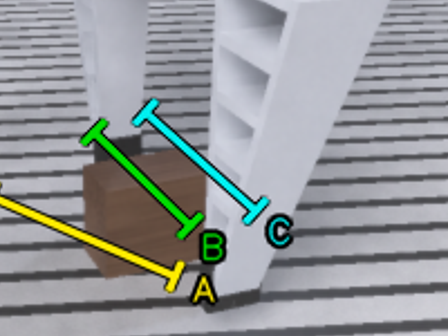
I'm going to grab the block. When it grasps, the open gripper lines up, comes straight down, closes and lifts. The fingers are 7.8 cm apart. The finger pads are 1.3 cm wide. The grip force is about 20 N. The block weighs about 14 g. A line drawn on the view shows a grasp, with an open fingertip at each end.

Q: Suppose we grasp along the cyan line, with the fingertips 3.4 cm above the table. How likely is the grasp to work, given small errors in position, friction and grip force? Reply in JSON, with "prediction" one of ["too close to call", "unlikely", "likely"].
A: {"prediction": "unlikely"}
